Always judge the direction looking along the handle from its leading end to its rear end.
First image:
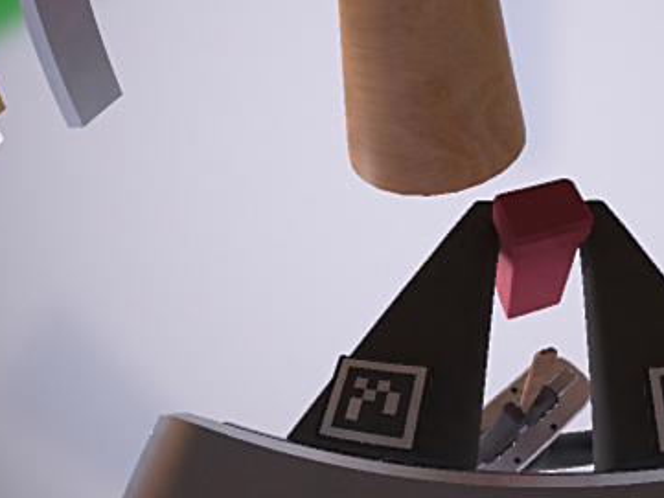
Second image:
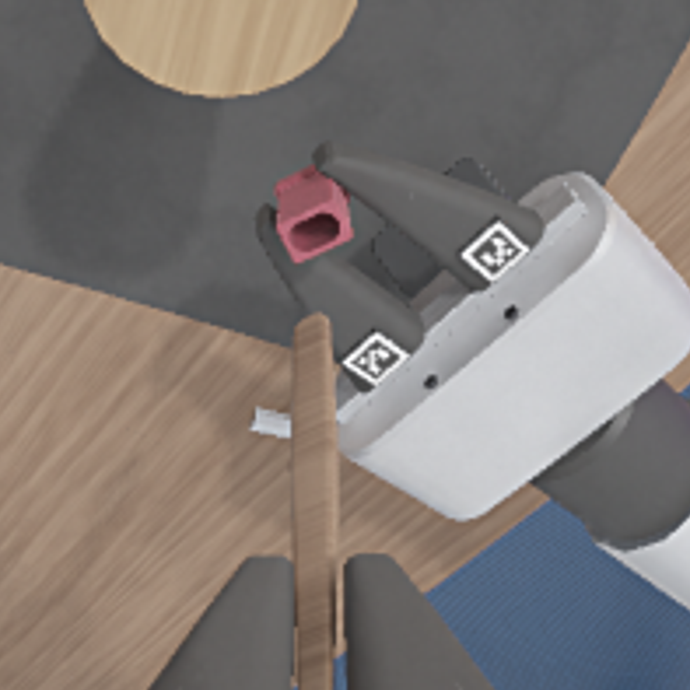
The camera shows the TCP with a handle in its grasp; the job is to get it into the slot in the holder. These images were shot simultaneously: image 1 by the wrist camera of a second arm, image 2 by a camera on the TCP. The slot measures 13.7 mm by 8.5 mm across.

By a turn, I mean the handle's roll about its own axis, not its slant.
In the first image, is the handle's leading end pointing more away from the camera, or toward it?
Toward
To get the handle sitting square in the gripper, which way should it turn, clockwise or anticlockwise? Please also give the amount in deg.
Anticlockwise, 26°
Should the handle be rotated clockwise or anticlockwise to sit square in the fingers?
Anticlockwise
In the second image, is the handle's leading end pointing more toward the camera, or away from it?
Away
